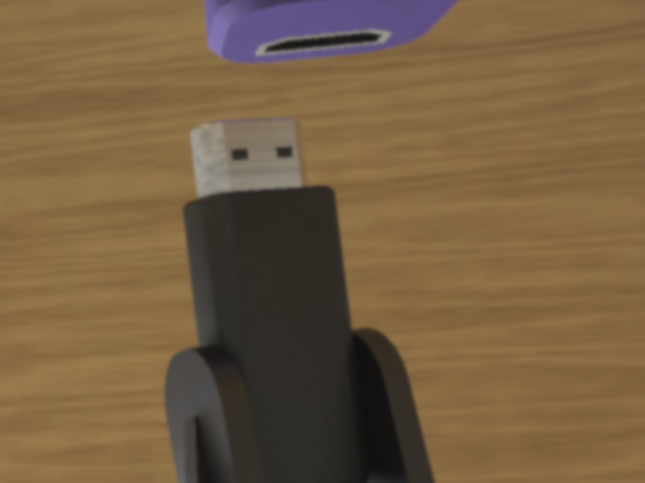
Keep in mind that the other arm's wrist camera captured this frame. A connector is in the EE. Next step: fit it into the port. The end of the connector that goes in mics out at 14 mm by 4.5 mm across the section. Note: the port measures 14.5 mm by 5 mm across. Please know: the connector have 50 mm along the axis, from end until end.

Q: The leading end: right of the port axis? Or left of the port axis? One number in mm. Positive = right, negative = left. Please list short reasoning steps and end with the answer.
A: Leading end at [248, 123], port at [323, 41]
Gap along the axis ≈ 10.6 mm
Pushed straight in, it lands at [242, 39]
Its miss has a component of 81.4 px left
Scale that way ≈ 8.24 px/mm
Offset = 81.4 / 8.24 = 9.9 mm
=> -9.9
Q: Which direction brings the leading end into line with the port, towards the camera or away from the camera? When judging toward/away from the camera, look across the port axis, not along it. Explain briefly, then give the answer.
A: Leading end at [248, 123], port at [323, 41]
Gap along the axis ≈ 10.6 mm
Pushed straight in, it lands at [242, 39]
Its miss has a component of 14.1 px towards the camera
Scale that way ≈ 2.14 px/mm
Offset = 14.1 / 2.14 = 6.6 mm
=> Away
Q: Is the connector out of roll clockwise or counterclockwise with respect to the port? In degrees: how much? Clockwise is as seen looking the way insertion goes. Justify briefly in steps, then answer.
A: Across its leading end, its midline runs from [197, 125] to [298, 121]
Matched to the port, that would run from [192, 130] to [306, 115]
So it's rolled about 23° clockwise
=> Clockwise, 23 degrees
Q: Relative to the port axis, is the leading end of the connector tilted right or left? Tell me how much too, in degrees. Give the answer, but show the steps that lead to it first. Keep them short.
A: Leading end at [248, 123]
30 mm back along its center line: [277, 364]
If it were straight, that would be at [268, 365]
The difference has a component of 9.3 px right
At about 8.38 px/mm, that's 9.3 / 8.38 = 1.1 mm
Its tail end leans asin(1.1 / 30) = 2° that way, so its leading end points left
=> Left, 2 degrees
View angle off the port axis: 75 degrees
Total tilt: 2 degrees
